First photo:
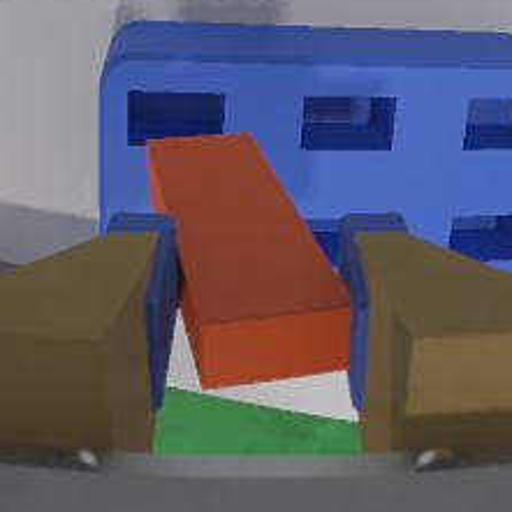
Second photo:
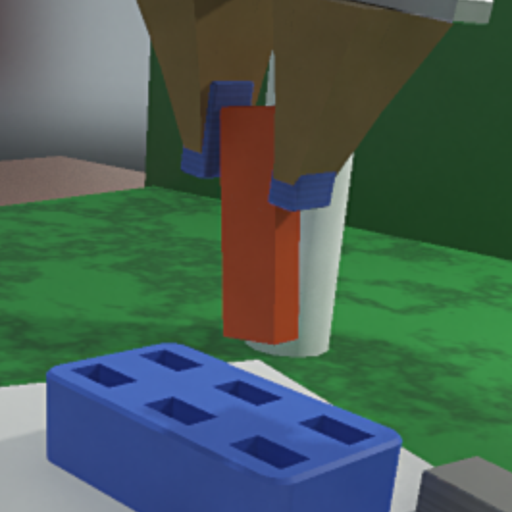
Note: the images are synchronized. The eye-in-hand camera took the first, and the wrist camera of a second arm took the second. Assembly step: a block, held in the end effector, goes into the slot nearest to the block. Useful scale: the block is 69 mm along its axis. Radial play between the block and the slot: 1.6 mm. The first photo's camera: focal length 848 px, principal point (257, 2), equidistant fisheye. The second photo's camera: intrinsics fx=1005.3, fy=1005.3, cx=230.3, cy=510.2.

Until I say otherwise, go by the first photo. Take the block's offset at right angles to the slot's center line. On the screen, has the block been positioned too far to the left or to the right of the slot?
It has been positioned too far to the right.
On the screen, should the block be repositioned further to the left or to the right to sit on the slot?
It should be repositioned further to the left.
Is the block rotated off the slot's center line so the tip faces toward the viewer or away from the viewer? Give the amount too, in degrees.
0.6° toward
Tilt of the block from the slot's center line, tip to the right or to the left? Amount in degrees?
7.4° left
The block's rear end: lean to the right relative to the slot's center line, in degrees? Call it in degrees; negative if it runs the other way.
7.4
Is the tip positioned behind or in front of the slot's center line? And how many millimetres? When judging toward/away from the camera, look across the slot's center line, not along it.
4.4 mm in front
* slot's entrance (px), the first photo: (175, 120)
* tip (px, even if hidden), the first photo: (198, 161)
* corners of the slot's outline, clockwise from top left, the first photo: (128, 90), (225, 93), (222, 148), (127, 145)
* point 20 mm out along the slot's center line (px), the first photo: (176, 148)
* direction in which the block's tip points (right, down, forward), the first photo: [-0.22, -0.21, 0.95]
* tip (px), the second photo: (260, 338)
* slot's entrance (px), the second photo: (269, 451)
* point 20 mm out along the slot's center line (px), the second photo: (274, 395)
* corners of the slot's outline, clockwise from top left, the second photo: (227, 444), (258, 435), (310, 458), (280, 469)
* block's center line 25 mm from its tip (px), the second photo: (260, 257)
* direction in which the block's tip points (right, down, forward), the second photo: [0.01, 0.93, 0.36]
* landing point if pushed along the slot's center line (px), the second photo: (249, 450)
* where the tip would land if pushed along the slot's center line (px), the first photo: (194, 102)
